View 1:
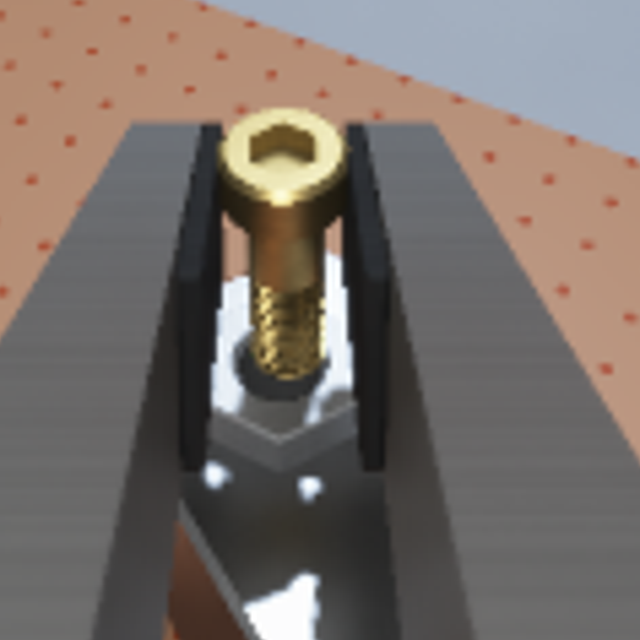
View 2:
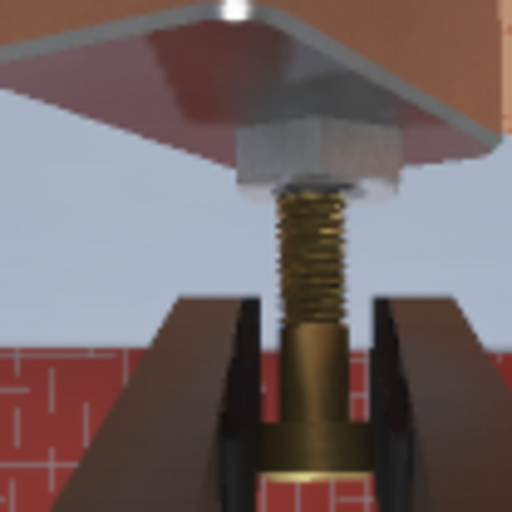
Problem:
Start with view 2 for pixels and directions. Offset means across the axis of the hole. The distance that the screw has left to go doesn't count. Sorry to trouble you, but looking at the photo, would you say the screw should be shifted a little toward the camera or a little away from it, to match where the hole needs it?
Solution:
toward
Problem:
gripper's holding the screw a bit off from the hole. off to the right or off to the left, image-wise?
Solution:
to the left
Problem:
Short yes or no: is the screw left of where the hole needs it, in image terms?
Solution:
Yes
